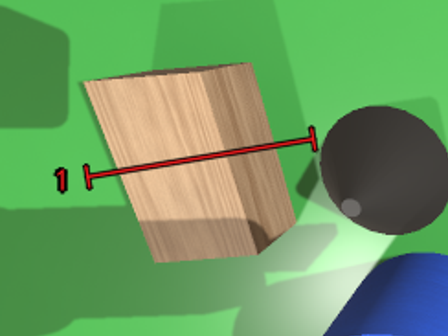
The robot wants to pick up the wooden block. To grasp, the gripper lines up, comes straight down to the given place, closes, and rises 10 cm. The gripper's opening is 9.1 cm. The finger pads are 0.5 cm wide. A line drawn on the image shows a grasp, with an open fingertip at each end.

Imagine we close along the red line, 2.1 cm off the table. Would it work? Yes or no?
Yes
